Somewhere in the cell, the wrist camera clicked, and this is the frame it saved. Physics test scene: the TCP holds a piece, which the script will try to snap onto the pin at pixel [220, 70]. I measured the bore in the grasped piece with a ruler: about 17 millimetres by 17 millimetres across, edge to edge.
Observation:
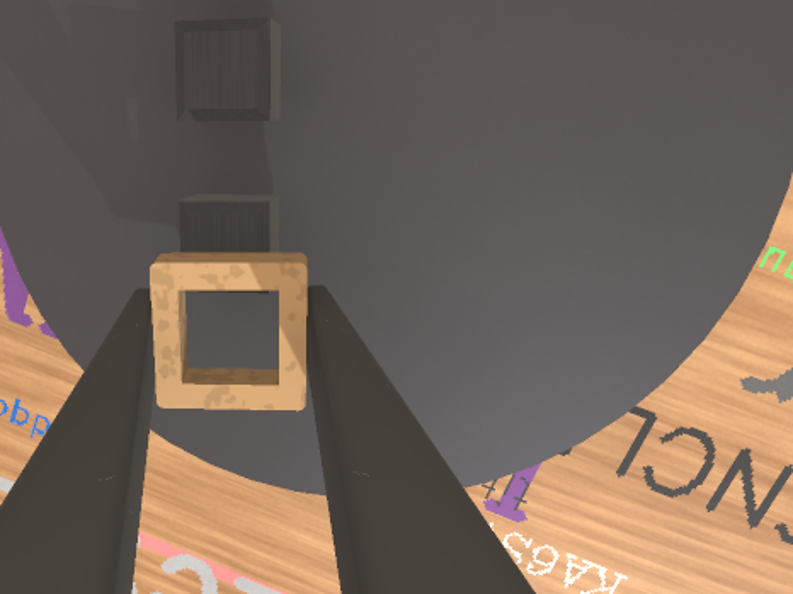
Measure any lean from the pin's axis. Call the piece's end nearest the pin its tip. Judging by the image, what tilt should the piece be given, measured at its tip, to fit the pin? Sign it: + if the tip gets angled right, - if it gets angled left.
5°

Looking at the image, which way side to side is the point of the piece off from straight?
Left

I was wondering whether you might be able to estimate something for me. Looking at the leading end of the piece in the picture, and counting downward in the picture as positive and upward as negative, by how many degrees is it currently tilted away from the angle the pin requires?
-3°

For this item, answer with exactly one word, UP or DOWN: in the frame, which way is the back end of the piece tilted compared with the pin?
DOWN

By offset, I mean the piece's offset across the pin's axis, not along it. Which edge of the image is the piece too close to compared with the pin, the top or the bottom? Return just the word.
bottom

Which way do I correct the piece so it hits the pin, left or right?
left
